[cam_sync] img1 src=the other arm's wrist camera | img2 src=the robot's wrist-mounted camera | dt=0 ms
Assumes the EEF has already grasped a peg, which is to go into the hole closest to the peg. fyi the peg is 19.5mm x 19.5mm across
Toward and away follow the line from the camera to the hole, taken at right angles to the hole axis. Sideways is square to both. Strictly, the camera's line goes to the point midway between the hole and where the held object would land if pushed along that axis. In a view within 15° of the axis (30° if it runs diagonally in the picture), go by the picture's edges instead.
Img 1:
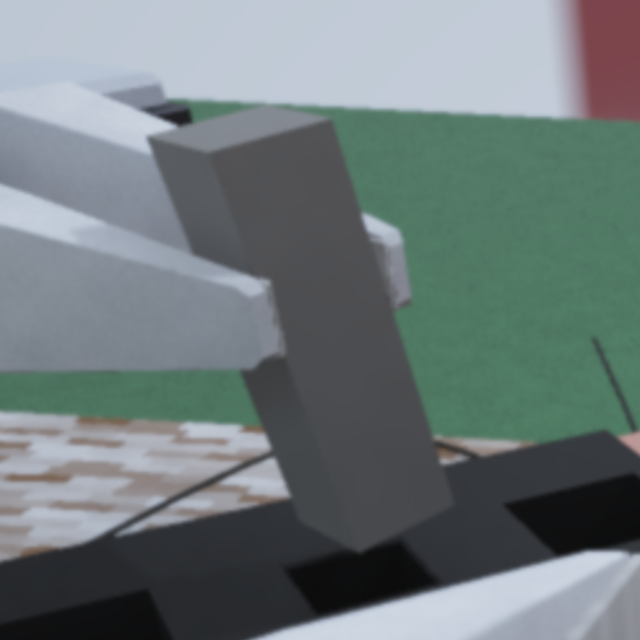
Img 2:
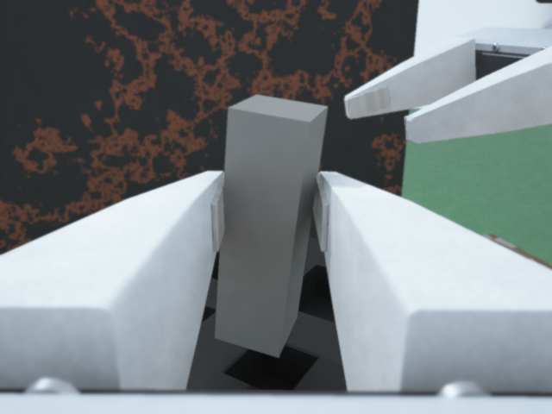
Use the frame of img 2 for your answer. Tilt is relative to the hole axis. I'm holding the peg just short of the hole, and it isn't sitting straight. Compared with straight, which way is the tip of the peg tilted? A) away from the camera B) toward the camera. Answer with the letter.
A
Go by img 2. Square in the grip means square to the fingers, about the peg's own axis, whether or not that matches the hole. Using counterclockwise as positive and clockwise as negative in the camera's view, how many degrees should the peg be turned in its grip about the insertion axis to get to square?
+18°
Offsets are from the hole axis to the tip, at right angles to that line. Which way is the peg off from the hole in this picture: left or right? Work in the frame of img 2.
left
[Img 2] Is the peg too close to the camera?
No.
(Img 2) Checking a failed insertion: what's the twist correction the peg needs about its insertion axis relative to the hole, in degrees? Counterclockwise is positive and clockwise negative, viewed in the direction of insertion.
-14°
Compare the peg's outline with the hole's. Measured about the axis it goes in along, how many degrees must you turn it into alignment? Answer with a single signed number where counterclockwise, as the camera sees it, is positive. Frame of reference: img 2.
-14 degrees
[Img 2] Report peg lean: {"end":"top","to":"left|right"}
{"end":"top","to":"right"}
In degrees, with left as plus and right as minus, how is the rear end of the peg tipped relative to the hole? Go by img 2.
-6°
